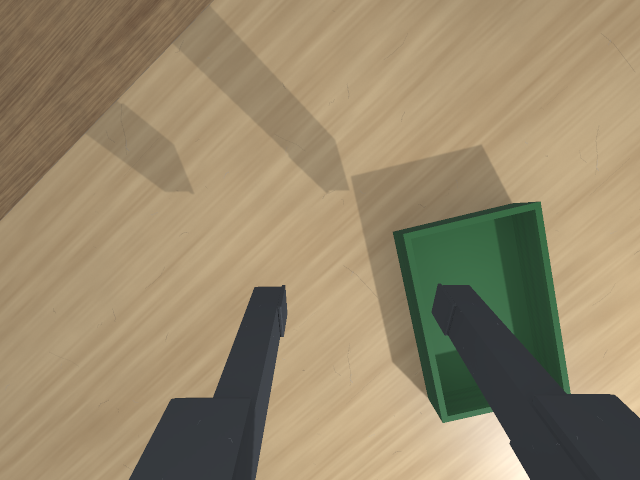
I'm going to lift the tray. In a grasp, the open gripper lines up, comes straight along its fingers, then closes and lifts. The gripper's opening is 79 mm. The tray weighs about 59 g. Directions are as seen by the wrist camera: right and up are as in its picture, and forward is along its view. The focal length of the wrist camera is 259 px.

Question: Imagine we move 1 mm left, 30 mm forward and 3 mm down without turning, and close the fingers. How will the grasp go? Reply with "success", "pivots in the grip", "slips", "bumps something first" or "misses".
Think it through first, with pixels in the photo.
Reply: Open fingertips: (290, 293) and (411, 292)
Their height above the table: 15 mm
Way in: a finger hits the tray at (419, 314).
Answer: bumps something first

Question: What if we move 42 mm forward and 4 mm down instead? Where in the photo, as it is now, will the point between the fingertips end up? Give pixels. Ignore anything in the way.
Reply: (351, 290)

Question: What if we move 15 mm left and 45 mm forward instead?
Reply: (329, 284)

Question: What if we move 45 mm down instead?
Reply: (360, 383)

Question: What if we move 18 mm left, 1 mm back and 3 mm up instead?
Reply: (325, 293)

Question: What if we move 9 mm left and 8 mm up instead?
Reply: (342, 284)
